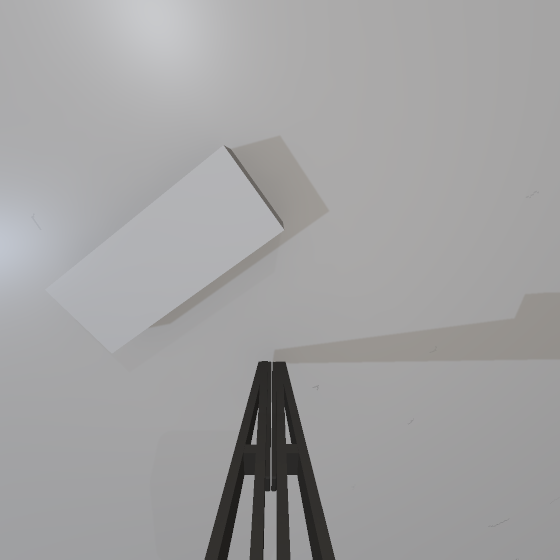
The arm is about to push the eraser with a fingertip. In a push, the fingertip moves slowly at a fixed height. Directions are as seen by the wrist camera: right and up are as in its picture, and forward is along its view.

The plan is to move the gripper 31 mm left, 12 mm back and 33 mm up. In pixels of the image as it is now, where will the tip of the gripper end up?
[156, 257]

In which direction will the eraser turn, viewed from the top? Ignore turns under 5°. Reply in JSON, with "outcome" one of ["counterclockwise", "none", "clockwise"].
{"outcome": "clockwise"}
